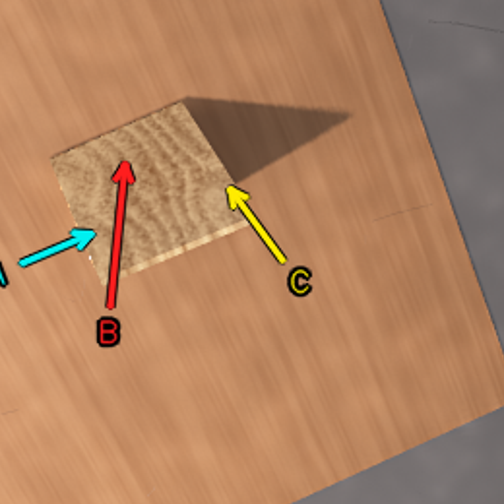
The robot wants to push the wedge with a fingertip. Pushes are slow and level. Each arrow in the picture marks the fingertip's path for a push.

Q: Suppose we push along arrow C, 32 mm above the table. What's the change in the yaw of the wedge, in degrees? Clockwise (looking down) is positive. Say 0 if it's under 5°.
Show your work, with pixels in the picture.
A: The push goes from (282, 260) to (230, 189).
In the picture, it goes mostly up.
The center of mass is at (145, 199). Projected to the push's height, it's at (153, 205).
The push's line passes right of the center of mass.
Pushing up, right of the center of mass, turns it counterclockwise.
Answer: -40
